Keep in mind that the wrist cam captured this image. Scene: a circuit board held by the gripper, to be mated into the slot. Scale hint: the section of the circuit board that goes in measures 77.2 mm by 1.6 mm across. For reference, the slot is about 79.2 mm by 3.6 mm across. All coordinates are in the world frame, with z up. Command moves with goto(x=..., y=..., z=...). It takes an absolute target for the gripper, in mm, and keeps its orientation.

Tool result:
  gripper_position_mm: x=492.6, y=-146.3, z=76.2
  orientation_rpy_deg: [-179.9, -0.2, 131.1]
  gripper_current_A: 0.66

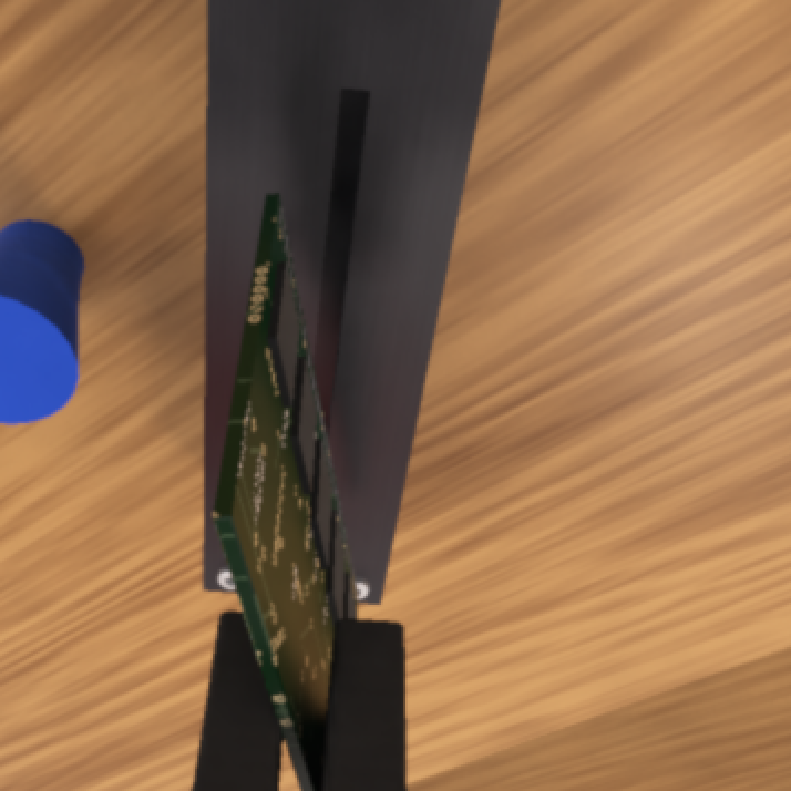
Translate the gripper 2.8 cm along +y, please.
goto(x=492.6, y=-118.3, z=76.2)
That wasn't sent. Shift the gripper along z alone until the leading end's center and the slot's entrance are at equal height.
goto(x=492.6, y=-146.3, z=65.2)
